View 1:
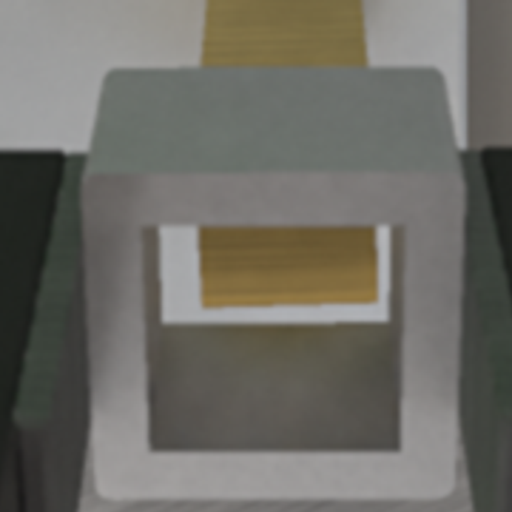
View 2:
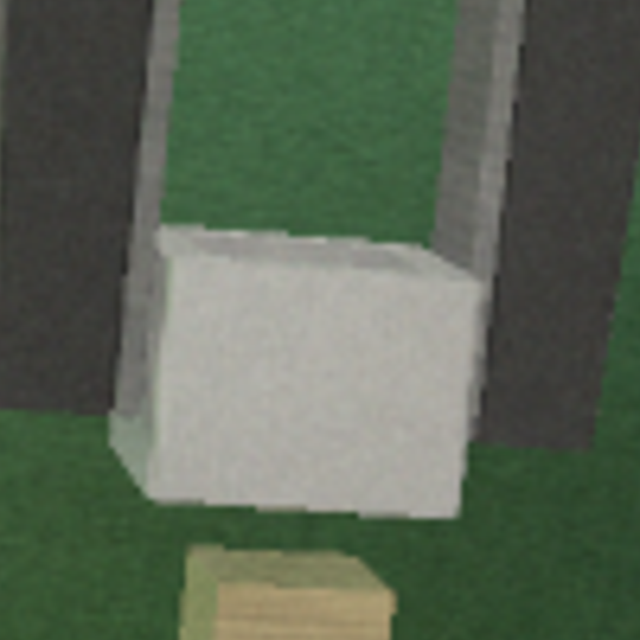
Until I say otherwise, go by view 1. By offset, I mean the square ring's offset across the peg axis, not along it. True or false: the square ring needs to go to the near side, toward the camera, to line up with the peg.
False
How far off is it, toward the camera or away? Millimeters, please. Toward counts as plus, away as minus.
+4 mm
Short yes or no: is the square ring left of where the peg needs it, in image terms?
Yes
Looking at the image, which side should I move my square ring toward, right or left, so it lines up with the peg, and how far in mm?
Right, 1 mm
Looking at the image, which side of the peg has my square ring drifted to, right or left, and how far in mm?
Left, 1 mm
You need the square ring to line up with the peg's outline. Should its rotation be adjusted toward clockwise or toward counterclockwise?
It should be adjusted toward counterclockwise.
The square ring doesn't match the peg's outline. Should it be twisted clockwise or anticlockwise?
anticlockwise
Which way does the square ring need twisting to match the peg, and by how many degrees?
Counterclockwise, 2°
